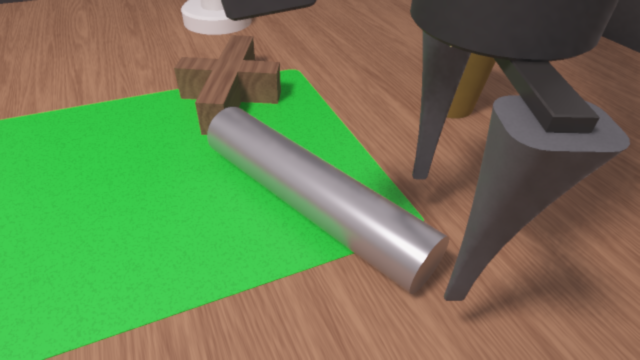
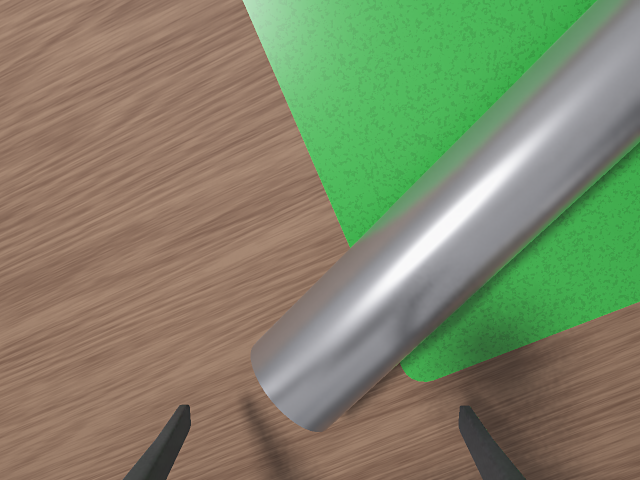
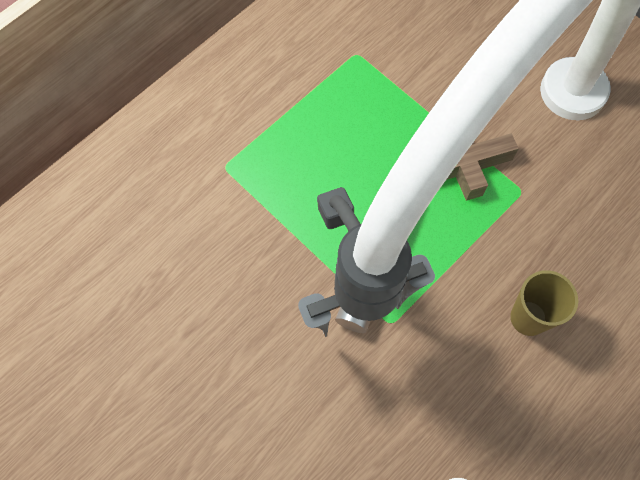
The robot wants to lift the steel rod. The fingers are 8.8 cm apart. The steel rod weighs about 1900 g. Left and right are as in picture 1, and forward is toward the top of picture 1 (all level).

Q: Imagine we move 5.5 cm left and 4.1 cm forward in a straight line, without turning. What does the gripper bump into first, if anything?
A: Nothing
